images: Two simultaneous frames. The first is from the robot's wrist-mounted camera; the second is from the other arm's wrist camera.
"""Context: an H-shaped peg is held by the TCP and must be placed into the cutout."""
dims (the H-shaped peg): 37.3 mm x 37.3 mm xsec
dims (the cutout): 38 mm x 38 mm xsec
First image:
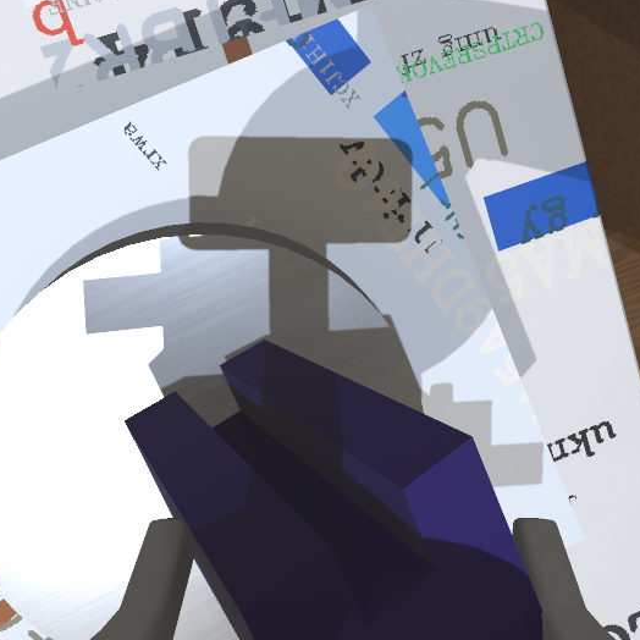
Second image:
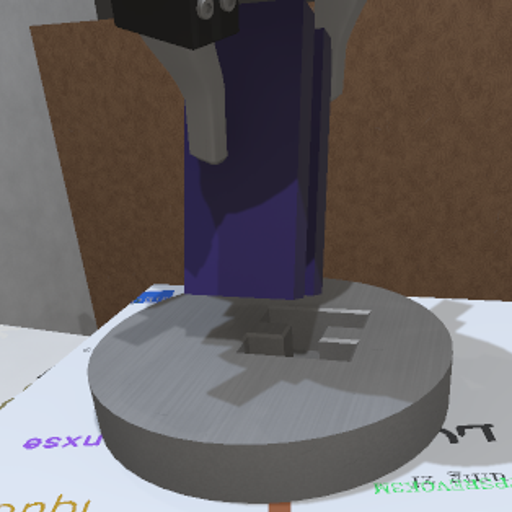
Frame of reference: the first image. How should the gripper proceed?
Tilt the H-shaped peg's rear end 17° left and 8° to the far side, pivoting on its leading end. Move the H-shaped peg 6 mm right and 16 mm to the far side. Then slide it straight in.
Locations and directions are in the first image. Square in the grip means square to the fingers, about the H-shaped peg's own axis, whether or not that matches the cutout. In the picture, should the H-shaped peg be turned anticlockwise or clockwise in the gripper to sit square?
clockwise
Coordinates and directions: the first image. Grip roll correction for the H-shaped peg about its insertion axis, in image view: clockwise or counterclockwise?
clockwise
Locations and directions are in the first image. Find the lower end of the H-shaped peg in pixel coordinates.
(229, 444)
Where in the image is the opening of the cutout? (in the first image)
(252, 477)
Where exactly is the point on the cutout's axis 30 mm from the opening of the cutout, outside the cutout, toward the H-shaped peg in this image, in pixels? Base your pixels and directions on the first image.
(256, 546)
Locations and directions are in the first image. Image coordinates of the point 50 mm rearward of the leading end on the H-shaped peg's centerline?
(311, 526)
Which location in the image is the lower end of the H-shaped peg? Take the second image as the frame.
(256, 294)
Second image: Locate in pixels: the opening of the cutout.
(304, 330)
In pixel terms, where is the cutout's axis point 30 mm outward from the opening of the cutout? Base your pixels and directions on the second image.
(300, 246)
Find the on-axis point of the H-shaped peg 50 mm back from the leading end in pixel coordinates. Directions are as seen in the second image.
(260, 142)
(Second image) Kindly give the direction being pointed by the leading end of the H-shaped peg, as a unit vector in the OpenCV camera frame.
[-0.03, 0.98, 0.19]
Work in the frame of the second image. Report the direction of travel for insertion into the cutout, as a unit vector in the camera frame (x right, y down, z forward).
[0.06, 0.87, 0.49]
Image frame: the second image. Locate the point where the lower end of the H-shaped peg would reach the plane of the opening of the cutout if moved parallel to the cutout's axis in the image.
(259, 326)
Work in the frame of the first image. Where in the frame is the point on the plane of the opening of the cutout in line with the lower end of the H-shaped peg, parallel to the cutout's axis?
(229, 422)
